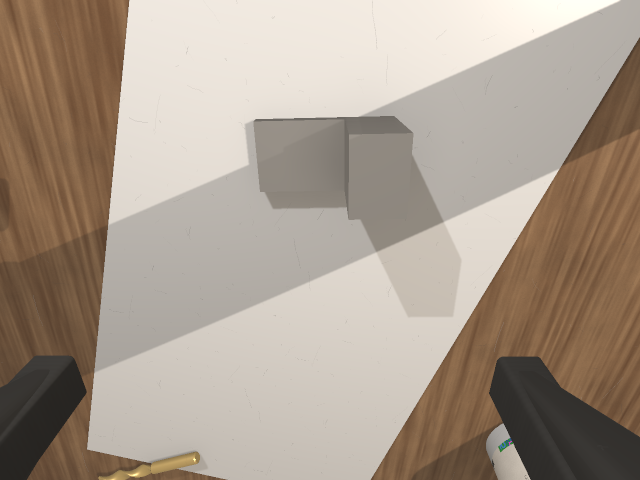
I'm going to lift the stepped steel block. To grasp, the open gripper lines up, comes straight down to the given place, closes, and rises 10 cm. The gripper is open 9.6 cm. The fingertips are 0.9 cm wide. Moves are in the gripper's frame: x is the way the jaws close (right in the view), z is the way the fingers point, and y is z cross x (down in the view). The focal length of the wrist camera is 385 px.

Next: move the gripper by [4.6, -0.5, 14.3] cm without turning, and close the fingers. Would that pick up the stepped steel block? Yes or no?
Yes
